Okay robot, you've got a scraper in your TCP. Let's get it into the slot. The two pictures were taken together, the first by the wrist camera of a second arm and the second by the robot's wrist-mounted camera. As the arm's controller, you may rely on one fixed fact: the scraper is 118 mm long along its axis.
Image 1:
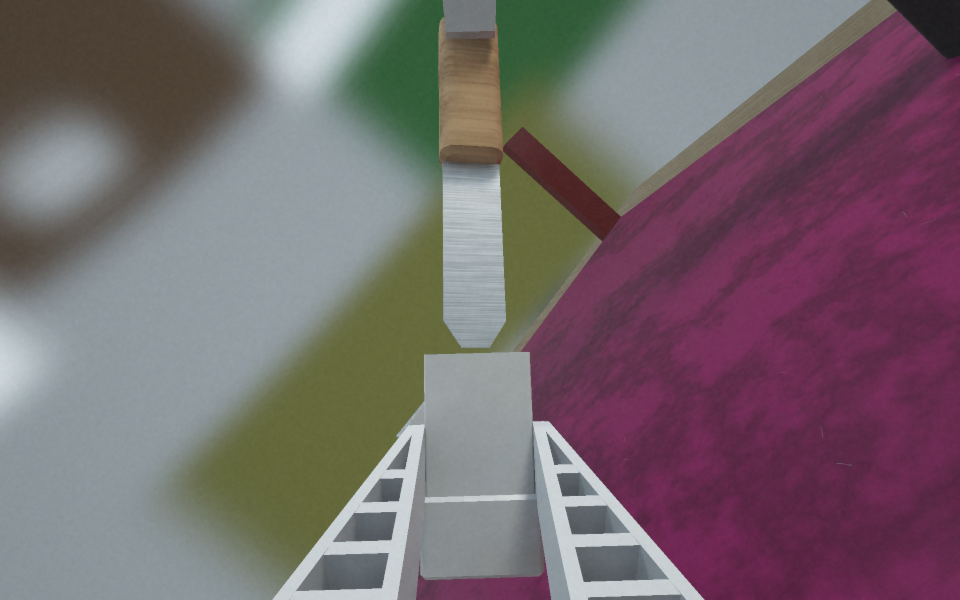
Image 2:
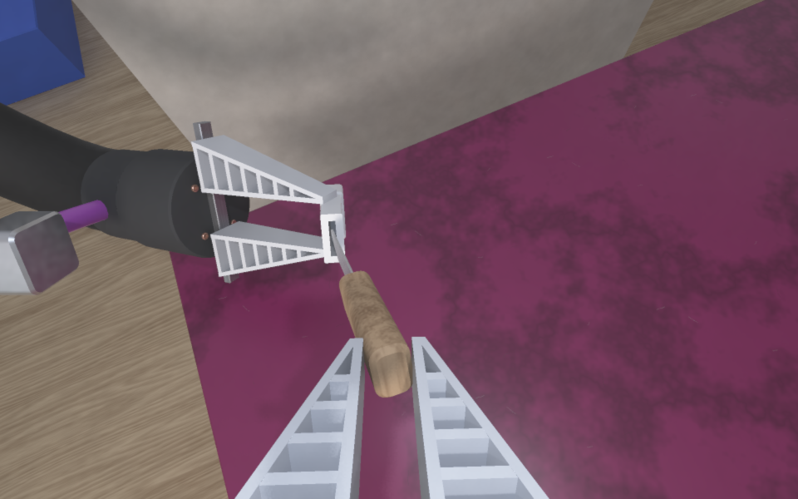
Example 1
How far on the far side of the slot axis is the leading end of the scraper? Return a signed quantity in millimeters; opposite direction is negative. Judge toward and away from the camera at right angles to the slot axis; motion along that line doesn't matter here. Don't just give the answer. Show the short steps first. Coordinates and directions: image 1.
Image 1: tip at (475, 347), slot at (476, 354)
Image 2: tip at (333, 239), slot at (333, 238)
Let g be the gap along the axis, d the offset away from image 1's camera, and s the offset to the right in image 1
s ≈ -0.4 mm
In image 1 it looks 1.9 mm out along the axis: 1.0 g - 0.04 d = 1.9
In image 2 it looks 0.0 mm across the axis (right is positive): 1.0 d + 0.07 s = 0.0
Solving: g = 1.9 mm, d = 0.0 mm
Final answer: 0.0
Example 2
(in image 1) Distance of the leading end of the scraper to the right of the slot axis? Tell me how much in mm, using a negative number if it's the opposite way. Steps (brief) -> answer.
Tip at (475, 347), slot at (476, 354)
Gap along the axis ≈ 1.9 mm
Pushed straight in, it lands at (475, 354)
Its miss has a component of 1.2 px left
Scale that way ≈ 3.45 px/mm
Offset = 1.2 / 3.45 = 0.3 mm
Final answer: -0.3
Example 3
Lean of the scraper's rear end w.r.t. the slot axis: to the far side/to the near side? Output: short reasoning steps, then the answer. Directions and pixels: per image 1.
Tip at (475, 347)
50 mm back along its center line: (471, 194)
If it were straight, that would be at (471, 183)
The difference has a component of 9.3 px to the far side
At about 1.17 px/mm, that's 9.3 / 1.17 = 7.9 mm
Its rear end leans asin(7.9 / 50) = 9° that way, so its tip points to the near side
Final answer: far side
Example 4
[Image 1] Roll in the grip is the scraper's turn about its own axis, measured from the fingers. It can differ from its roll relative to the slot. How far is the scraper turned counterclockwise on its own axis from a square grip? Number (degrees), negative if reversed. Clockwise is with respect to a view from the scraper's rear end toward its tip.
9
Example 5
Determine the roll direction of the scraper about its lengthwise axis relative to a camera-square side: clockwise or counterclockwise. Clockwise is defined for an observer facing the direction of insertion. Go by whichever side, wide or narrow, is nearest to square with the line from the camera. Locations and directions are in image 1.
counterclockwise
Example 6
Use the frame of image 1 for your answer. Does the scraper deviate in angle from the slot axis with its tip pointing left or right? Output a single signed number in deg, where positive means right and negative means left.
0
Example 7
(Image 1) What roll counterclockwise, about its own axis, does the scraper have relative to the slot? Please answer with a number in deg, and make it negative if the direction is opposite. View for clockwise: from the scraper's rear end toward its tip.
8
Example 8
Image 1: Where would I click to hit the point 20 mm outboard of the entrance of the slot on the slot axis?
(475, 286)
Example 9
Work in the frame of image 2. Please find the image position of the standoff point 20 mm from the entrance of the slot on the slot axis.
(333, 253)
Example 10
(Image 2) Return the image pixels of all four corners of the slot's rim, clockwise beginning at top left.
(328, 221), (335, 220), (338, 255), (331, 256)
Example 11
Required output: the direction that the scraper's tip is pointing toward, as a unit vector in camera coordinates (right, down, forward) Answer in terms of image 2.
[-0.30, -0.39, 0.87]
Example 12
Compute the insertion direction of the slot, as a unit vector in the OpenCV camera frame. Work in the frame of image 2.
[-0.14, -0.40, 0.91]
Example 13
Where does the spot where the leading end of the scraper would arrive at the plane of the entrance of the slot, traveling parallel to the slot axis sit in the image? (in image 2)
(333, 238)
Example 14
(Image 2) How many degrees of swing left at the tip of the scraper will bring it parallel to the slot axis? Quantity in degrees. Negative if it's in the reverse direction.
-9
